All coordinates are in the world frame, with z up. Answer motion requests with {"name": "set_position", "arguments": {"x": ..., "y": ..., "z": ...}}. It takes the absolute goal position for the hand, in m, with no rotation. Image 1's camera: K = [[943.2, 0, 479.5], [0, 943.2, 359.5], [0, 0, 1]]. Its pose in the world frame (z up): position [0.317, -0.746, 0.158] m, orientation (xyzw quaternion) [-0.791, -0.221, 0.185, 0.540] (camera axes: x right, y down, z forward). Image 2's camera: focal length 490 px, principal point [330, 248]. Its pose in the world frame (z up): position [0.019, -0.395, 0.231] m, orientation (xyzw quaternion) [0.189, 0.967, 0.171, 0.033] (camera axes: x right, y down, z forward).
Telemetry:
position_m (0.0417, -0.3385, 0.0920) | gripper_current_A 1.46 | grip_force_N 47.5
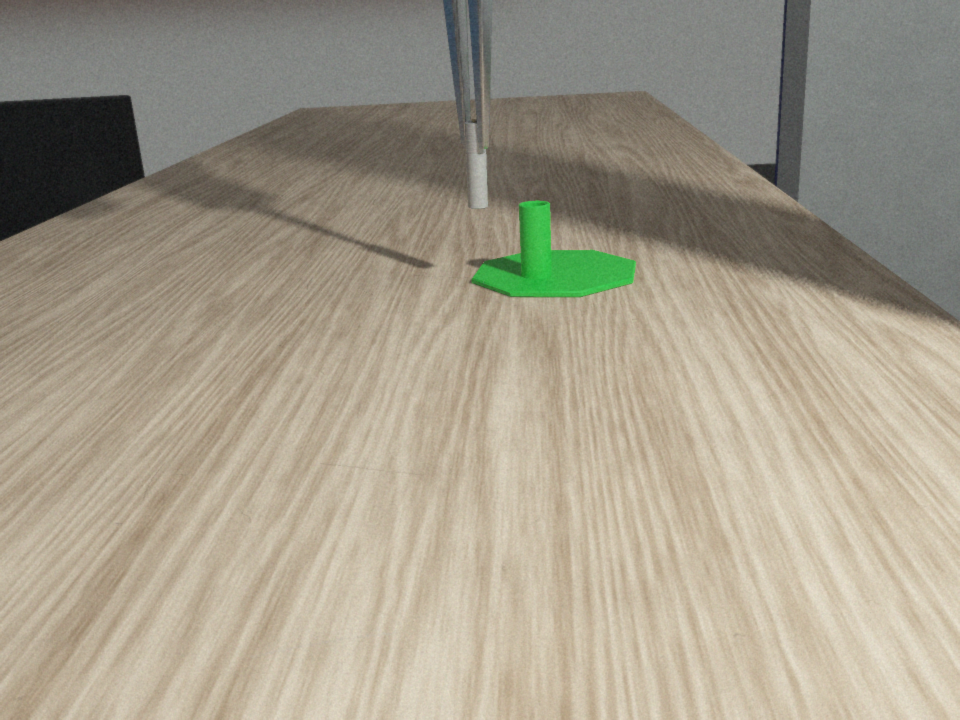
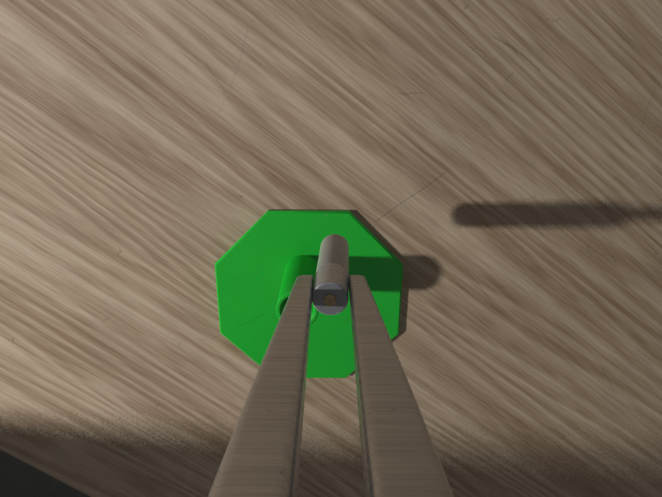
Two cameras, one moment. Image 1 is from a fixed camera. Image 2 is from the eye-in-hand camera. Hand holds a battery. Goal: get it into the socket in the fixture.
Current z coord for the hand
0.0920
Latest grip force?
47.5 N
